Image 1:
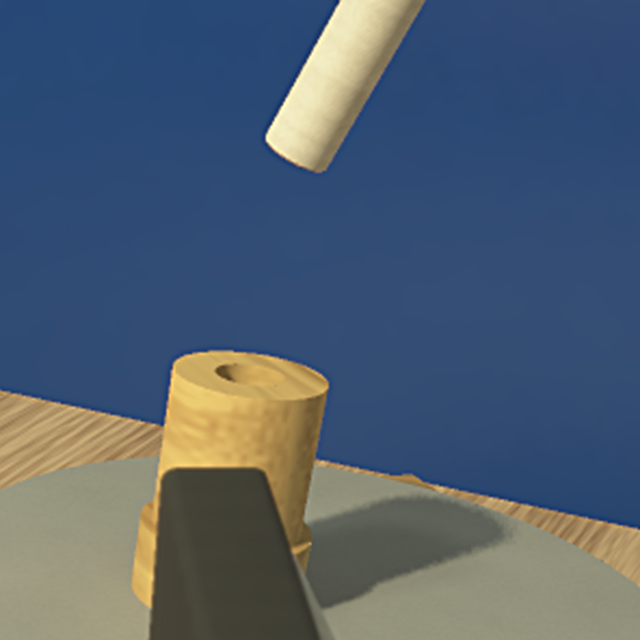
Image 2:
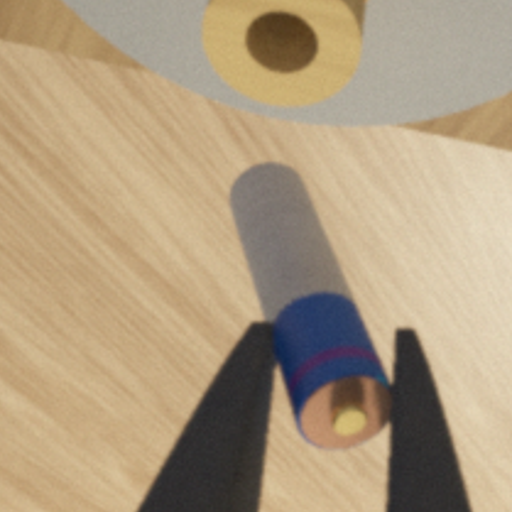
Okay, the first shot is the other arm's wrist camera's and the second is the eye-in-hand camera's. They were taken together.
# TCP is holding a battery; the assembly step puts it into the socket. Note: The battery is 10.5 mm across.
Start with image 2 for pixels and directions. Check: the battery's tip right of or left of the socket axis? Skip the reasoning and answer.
Right
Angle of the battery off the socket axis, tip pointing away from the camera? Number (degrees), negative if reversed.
+15.4
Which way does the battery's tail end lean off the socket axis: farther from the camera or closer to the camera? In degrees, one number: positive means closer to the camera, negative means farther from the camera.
+15.4
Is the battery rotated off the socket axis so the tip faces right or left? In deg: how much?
15.5 degrees left
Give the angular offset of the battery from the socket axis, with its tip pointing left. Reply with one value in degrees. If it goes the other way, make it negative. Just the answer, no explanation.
+15.5
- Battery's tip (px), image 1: (294, 154)
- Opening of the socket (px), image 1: (250, 374)
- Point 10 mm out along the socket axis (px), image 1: (260, 314)
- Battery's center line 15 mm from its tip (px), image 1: (347, 62)
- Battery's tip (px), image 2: (267, 195)
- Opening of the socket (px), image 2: (281, 42)
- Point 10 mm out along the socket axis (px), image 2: (274, 80)
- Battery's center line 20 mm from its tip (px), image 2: (297, 278)
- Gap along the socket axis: 0.0353 m
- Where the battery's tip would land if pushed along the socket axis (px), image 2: (295, 45)
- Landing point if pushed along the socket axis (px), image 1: (257, 378)
